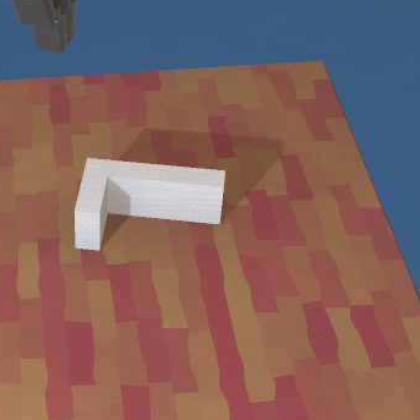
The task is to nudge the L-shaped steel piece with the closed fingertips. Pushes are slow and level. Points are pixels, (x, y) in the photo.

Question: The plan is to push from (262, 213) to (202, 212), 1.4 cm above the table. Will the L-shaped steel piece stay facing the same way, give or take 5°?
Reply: Yes.
